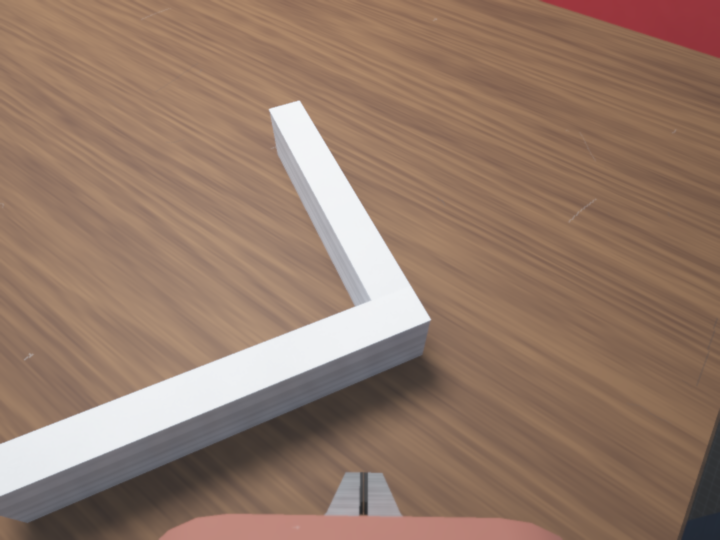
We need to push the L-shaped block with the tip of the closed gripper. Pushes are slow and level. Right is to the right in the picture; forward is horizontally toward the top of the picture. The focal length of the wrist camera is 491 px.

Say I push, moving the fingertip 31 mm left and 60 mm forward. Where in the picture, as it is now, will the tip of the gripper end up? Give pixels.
(286, 321)

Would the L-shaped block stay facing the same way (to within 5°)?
Yes

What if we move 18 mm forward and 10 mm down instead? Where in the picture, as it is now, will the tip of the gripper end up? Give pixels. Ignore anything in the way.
(363, 432)

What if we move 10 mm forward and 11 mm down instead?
(363, 456)

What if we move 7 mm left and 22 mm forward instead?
(343, 413)

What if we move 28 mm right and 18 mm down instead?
(439, 489)

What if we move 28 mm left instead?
(280, 478)
